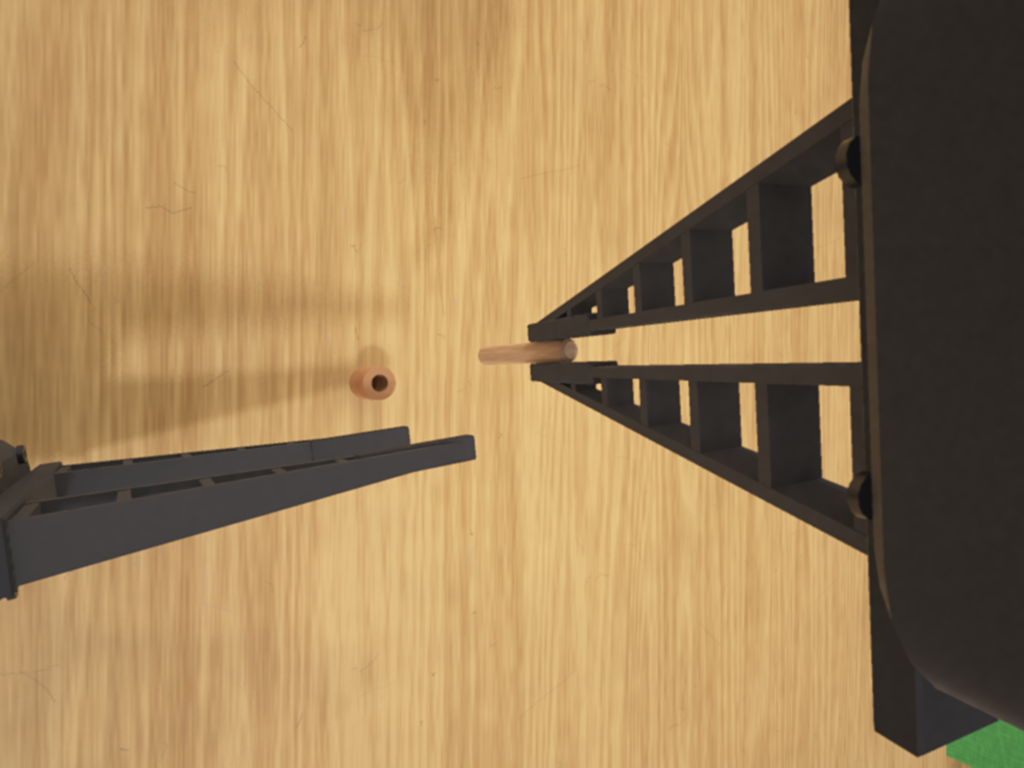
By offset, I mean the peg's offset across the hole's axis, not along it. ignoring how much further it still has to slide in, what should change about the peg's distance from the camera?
make it closer

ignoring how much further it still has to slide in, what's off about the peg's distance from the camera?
it's too far

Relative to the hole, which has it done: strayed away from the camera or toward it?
away

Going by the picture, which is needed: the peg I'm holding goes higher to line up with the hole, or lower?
lower
